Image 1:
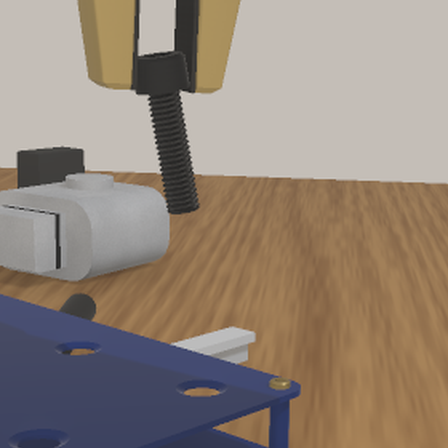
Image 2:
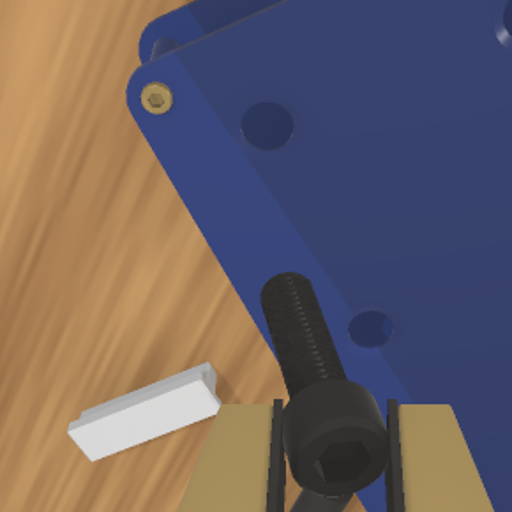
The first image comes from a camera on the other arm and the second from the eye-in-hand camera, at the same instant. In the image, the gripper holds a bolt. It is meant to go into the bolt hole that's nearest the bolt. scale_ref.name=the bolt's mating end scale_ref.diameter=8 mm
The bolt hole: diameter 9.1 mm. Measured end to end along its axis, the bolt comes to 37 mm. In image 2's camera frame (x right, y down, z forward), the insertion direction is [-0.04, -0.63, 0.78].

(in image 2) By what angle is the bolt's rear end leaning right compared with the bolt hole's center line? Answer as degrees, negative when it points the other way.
+10.3
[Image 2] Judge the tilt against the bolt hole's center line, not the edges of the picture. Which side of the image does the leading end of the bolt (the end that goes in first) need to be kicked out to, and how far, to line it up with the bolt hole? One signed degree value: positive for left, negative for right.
-10.3°
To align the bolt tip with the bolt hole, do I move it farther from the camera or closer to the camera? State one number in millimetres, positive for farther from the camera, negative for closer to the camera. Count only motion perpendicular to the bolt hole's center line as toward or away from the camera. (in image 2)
-4.7
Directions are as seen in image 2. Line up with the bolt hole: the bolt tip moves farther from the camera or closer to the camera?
closer
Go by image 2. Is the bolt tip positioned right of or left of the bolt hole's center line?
right
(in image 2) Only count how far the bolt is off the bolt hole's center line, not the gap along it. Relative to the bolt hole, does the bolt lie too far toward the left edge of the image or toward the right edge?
It lies too far toward the right edge.
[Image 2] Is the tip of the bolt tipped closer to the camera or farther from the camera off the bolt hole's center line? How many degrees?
1.2 deg farther
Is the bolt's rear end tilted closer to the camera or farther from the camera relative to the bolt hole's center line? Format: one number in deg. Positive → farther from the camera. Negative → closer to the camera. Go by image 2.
-1.2
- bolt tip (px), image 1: (183, 209)
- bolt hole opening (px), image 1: (201, 387)
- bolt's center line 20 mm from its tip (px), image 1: (169, 127)
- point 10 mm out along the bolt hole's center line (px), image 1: (202, 348)
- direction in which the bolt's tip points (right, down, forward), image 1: [0.11, 0.94, 0.32]
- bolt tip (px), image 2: (286, 294)
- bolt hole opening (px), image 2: (267, 129)
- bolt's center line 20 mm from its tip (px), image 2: (314, 377)
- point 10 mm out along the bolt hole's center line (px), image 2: (266, 156)
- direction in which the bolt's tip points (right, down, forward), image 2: [-0.22, -0.60, 0.77]
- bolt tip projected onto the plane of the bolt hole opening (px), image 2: (285, 154)
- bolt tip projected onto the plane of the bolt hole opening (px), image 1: (183, 383)
